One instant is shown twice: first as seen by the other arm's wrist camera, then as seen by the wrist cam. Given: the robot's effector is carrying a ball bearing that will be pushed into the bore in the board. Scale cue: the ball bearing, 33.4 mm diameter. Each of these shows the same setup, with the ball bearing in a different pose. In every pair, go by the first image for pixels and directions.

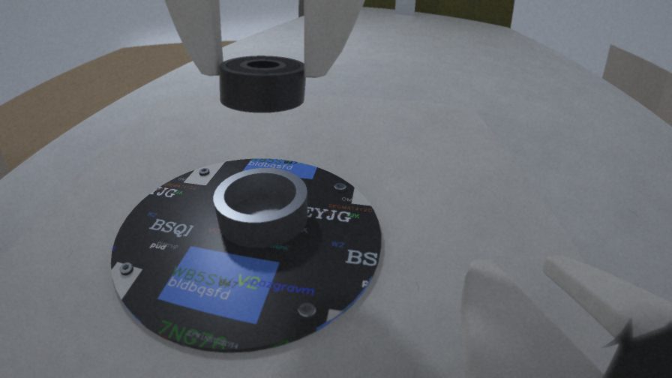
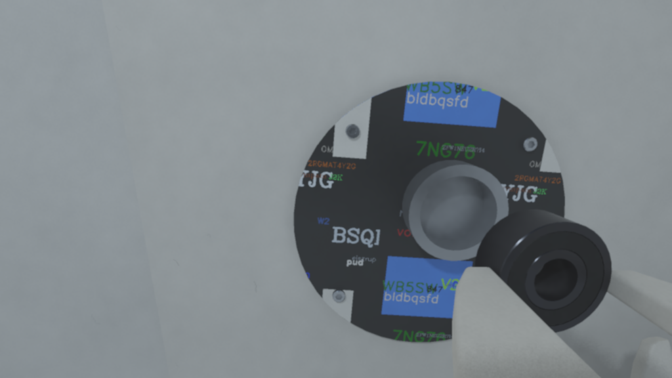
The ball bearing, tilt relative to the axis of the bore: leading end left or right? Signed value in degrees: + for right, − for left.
-4.2

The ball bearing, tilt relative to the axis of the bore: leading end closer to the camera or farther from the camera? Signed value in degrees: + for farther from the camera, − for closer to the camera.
0.0

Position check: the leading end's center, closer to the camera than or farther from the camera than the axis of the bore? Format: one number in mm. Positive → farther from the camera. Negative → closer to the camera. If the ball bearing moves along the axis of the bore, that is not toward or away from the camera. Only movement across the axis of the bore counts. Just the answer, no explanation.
-2.7
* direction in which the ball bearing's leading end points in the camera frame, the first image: [-0.11, 0.83, 0.54]

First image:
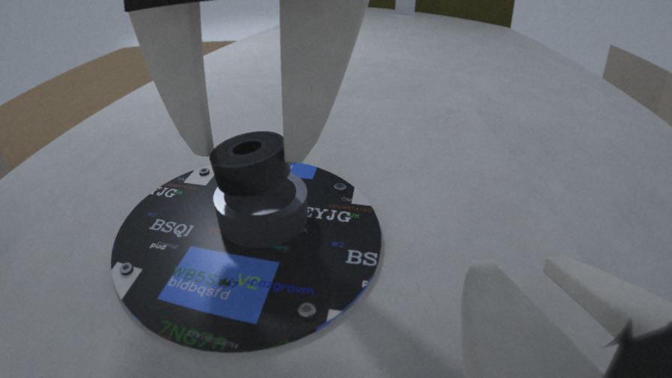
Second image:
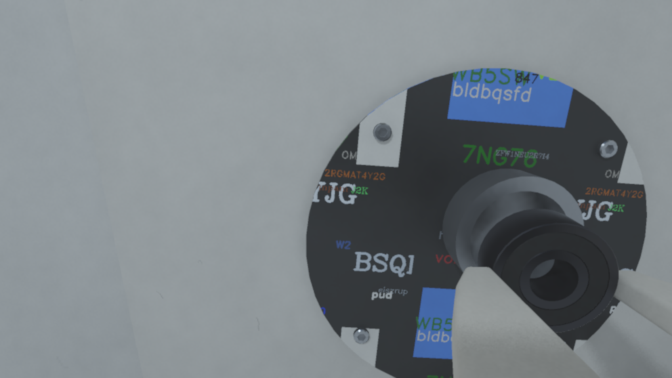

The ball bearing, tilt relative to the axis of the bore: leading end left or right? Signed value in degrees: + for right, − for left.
7.0

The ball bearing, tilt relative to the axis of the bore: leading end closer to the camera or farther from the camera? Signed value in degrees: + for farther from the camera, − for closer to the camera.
-2.4

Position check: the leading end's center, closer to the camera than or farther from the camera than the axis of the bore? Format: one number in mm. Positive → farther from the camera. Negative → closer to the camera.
-1.9
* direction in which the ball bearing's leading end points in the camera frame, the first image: [0.09, 0.83, 0.55]

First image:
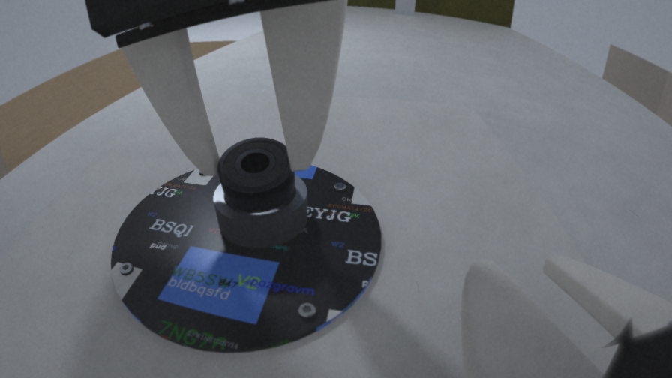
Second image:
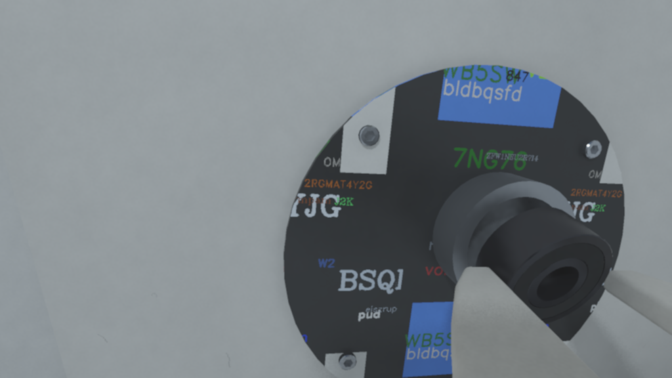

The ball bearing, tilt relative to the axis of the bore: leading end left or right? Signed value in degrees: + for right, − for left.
2.7

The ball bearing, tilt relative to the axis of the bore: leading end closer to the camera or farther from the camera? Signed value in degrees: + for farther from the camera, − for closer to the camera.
15.0

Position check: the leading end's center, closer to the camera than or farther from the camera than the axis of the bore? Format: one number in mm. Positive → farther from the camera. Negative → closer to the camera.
0.3
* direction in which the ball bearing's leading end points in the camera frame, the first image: [-0.05, 0.65, 0.76]

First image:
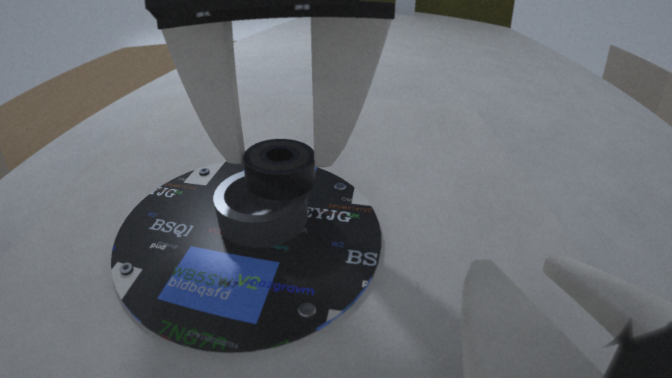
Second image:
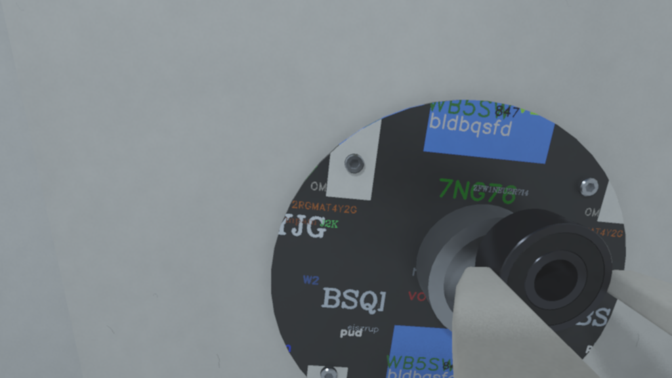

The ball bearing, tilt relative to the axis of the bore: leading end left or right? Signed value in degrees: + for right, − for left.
-1.9

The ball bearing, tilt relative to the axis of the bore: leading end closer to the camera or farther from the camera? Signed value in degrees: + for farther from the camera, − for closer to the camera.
0.6

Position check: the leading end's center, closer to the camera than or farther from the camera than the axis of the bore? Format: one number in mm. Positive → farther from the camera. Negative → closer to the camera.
6.3
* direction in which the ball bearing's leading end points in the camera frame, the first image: [-0.07, 0.82, 0.56]

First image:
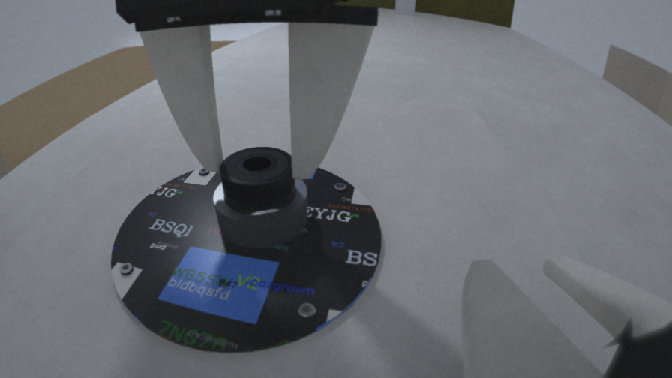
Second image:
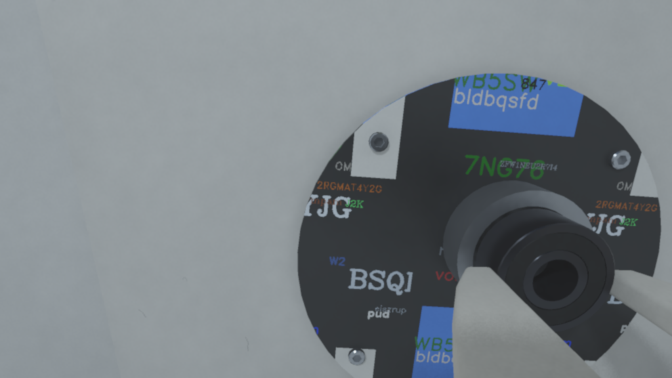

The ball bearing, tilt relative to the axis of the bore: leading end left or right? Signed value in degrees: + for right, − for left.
0.0

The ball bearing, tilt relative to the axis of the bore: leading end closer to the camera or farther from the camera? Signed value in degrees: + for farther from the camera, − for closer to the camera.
0.0

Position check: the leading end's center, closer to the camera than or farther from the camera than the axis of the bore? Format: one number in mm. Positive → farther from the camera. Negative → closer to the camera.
0.0
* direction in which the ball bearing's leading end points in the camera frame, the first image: [-0.03, 0.83, 0.56]

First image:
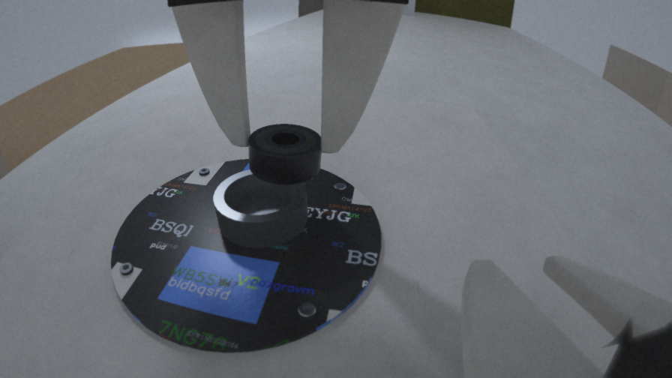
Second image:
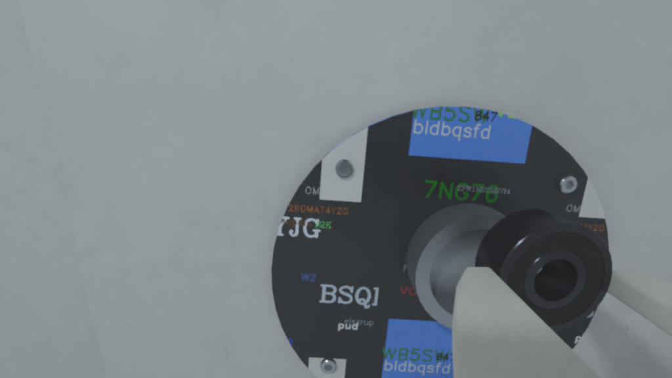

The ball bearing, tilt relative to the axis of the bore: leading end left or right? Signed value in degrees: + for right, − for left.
-3.5

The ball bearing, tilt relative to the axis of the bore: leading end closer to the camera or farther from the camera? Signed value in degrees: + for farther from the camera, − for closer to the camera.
1.0

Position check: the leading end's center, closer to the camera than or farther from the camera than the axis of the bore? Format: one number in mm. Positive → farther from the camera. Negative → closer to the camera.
7.0
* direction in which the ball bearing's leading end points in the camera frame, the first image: [-0.10, 0.82, 0.56]
